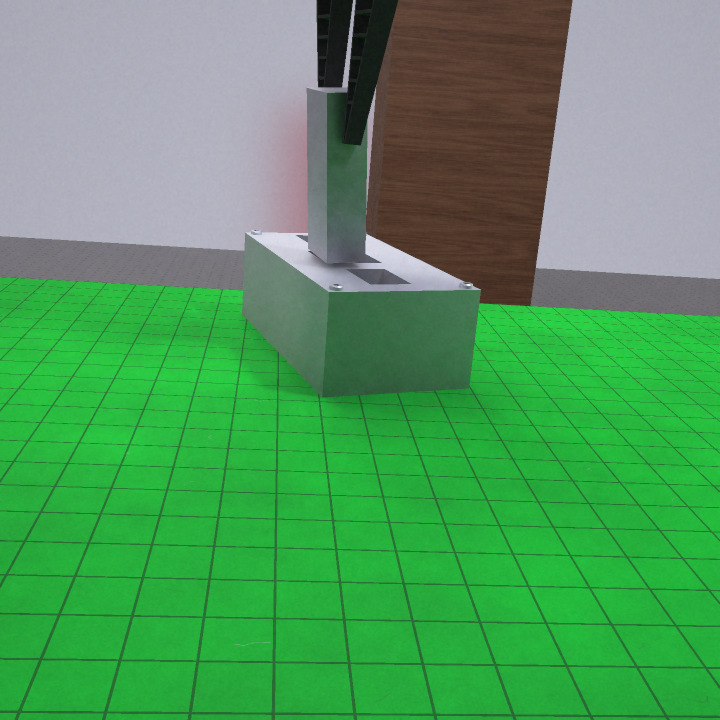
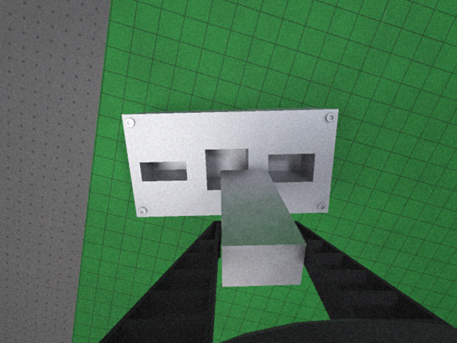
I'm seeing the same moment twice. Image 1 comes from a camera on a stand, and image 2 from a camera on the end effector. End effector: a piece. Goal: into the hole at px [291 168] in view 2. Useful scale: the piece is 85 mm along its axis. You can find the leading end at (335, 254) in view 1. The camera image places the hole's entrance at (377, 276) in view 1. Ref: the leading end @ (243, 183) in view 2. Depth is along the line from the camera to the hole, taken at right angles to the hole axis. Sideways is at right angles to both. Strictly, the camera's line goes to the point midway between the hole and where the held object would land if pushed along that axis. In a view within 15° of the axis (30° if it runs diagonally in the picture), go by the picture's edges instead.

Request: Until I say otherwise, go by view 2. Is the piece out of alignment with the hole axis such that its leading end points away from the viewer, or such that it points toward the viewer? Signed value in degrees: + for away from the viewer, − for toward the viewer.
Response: -5

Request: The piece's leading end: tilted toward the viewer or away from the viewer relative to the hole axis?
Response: Toward

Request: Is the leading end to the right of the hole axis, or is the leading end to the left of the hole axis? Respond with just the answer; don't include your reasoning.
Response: Left

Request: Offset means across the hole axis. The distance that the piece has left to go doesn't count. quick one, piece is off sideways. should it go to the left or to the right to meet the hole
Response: to the right

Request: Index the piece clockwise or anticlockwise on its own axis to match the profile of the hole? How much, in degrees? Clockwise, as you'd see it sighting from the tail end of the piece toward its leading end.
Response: Anticlockwise, 1 deg

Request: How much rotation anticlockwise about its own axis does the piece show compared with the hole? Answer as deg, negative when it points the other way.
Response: -1
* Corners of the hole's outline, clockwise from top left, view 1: (345, 269), (384, 268), (411, 284), (370, 284)
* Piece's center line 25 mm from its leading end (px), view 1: (336, 208)
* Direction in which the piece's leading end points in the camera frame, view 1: [-0.01, 0.93, 0.36]
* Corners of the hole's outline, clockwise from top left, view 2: (268, 154), (315, 153), (313, 181), (267, 182)
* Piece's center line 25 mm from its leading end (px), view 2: (247, 198)
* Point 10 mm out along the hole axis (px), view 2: (294, 172)
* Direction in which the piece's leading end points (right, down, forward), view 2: [-0.04, -0.36, 0.93]
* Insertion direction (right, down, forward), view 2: [0.00, -0.28, 0.96]
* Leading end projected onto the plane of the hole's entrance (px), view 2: (243, 181)
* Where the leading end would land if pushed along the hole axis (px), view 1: (335, 261)
